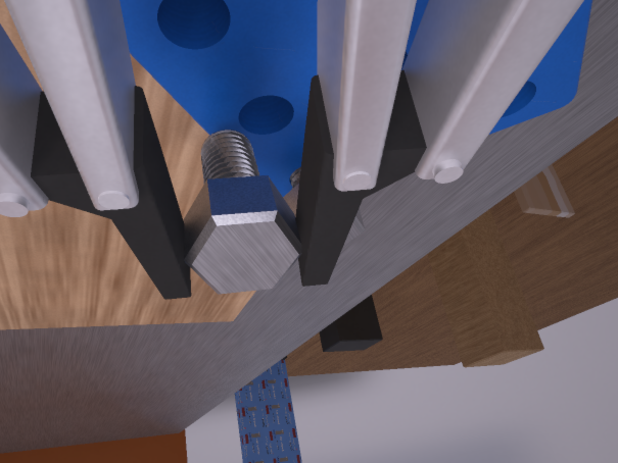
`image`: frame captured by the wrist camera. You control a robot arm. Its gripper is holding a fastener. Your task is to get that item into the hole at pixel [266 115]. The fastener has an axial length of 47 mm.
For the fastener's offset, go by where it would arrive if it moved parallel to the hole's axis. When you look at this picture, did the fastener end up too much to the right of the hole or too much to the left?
left
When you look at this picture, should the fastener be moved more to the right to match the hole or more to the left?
right
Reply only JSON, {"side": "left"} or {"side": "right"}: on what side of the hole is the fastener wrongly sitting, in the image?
{"side": "left"}
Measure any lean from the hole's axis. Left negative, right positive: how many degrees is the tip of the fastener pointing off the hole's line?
-2°
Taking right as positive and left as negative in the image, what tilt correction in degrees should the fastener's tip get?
2°
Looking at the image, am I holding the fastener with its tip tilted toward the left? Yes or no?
Yes
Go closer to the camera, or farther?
Closer.
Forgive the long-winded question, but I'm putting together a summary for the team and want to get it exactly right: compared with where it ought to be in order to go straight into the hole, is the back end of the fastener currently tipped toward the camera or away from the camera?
Toward
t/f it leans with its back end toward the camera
true
